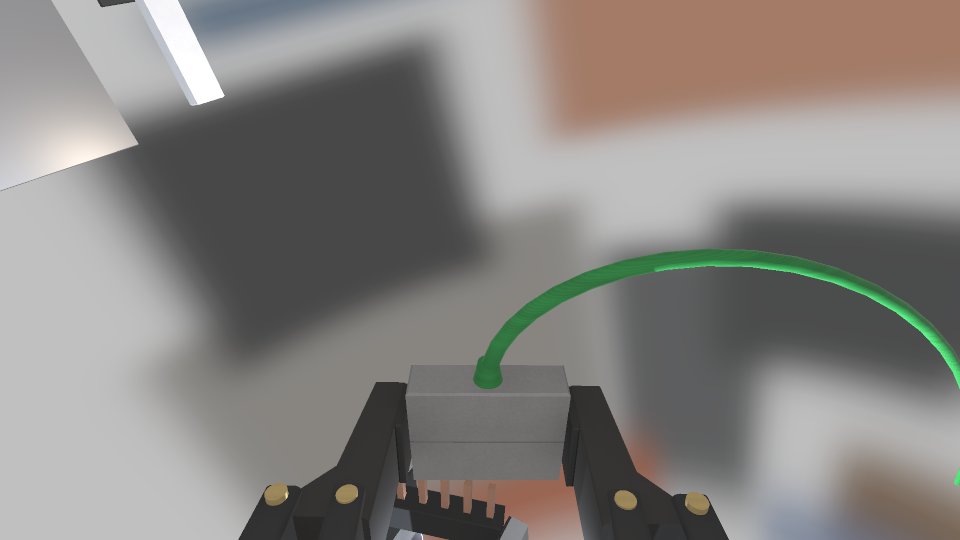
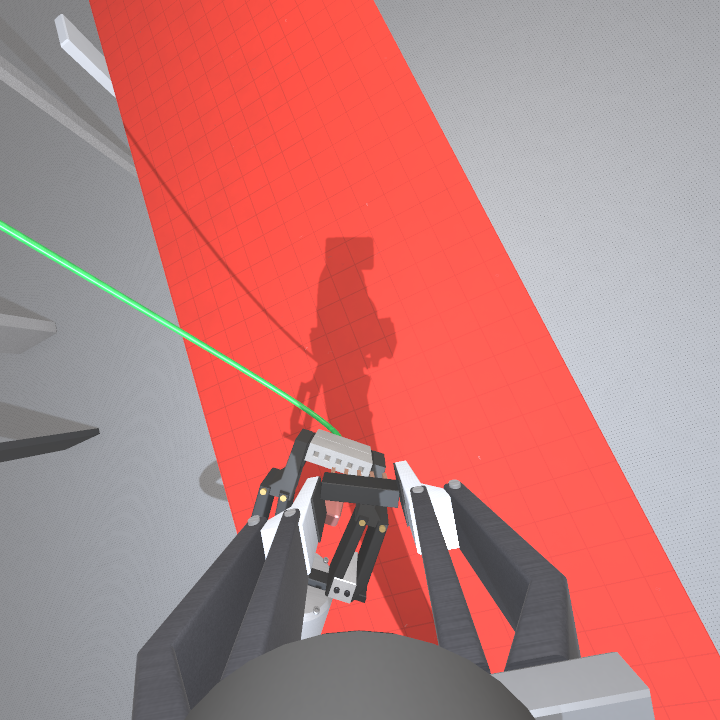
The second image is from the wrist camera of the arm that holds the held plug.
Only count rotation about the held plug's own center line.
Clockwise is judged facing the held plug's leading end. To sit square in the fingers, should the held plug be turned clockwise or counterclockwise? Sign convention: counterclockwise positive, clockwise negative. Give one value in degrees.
-17
